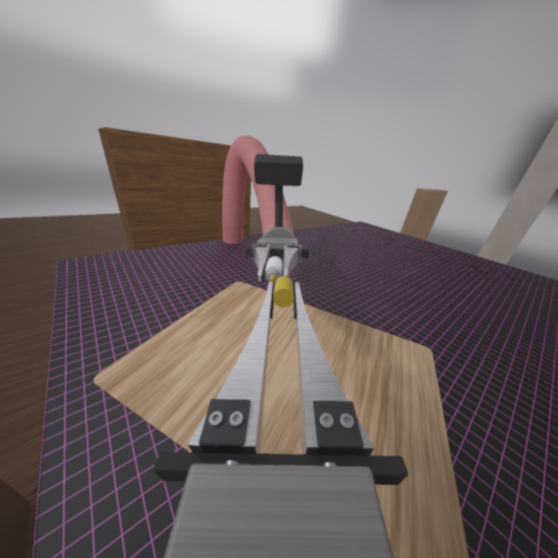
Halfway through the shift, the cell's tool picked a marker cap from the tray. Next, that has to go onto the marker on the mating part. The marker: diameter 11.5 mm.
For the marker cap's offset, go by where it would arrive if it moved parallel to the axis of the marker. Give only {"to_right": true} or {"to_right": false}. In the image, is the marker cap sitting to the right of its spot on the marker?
{"to_right": true}

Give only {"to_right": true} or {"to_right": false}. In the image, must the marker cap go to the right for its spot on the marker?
{"to_right": false}

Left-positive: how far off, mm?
-11 mm
